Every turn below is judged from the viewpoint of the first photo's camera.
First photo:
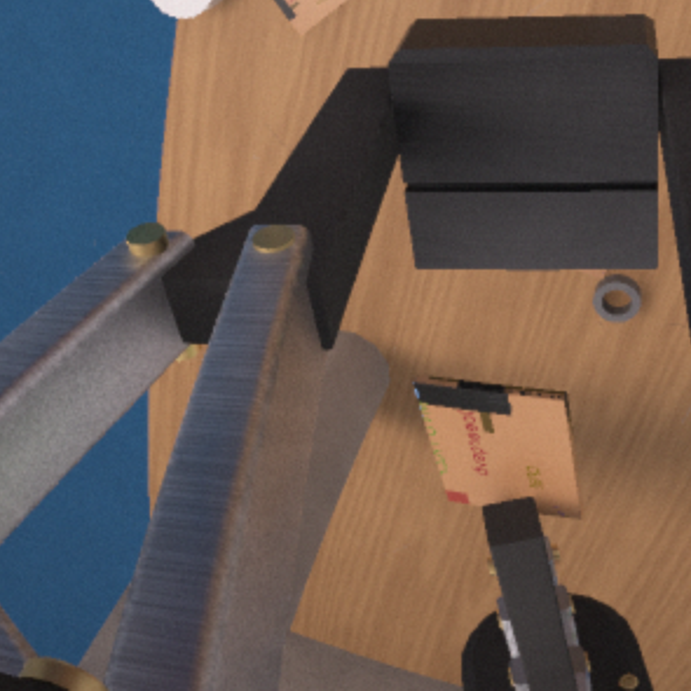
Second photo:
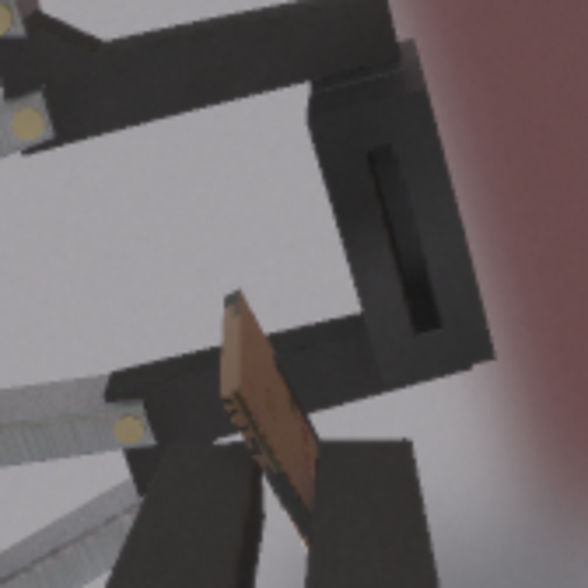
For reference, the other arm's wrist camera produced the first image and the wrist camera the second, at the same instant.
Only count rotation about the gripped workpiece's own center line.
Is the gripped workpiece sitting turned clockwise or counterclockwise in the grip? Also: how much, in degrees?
Clockwise, 24 degrees

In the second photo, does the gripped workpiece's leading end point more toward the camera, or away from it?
Away

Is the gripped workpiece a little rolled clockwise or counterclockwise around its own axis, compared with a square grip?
Clockwise
